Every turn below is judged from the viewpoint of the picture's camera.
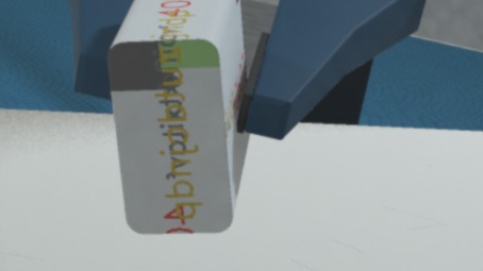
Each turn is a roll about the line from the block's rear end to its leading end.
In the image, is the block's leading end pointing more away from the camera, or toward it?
Toward

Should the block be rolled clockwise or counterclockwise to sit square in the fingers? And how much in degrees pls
15° clockwise

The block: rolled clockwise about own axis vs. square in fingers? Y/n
No
